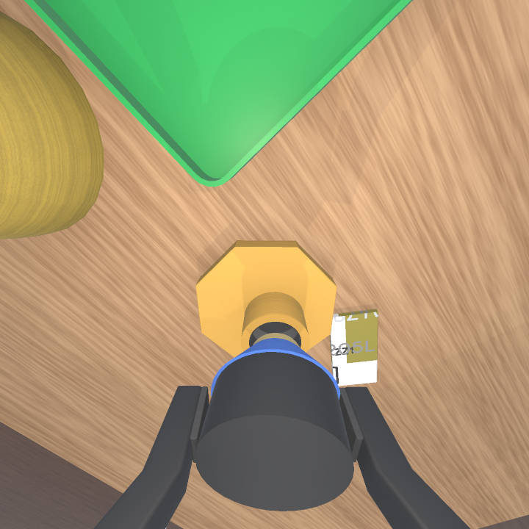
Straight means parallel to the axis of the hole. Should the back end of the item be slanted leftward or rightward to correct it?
It should be slanted rightward.

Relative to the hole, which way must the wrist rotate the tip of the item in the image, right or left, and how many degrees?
Left, 3 degrees

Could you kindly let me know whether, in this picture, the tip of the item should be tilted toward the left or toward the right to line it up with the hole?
The tip should be tilted toward the left.
